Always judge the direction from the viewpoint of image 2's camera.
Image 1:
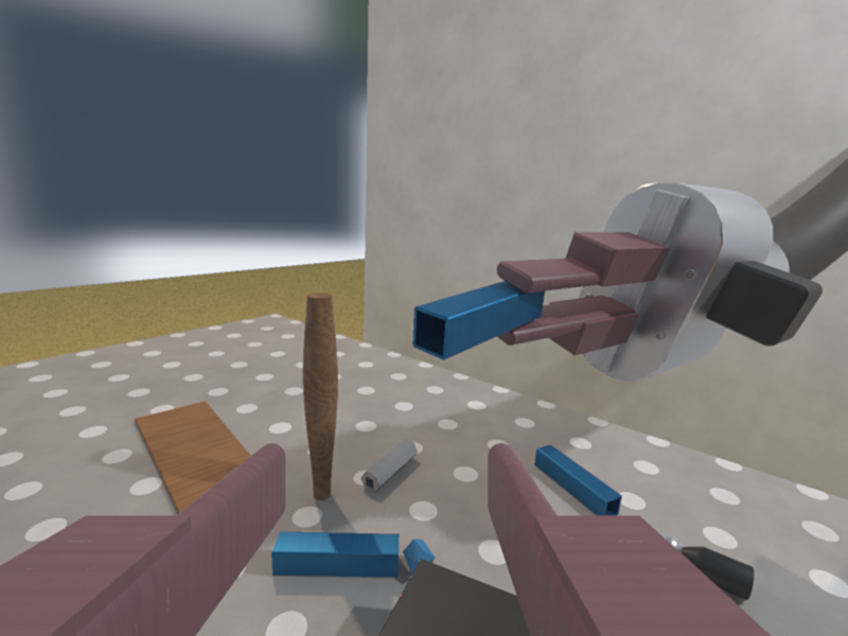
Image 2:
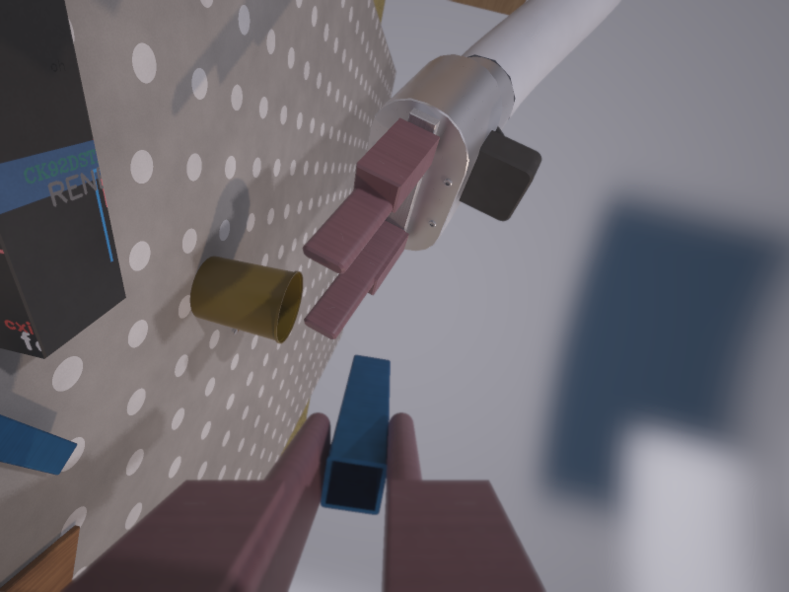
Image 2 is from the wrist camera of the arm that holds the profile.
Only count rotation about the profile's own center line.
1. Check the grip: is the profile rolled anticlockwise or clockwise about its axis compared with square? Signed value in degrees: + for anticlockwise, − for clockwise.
-10

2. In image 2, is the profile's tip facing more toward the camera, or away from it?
away

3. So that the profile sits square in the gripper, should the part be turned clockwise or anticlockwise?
anticlockwise
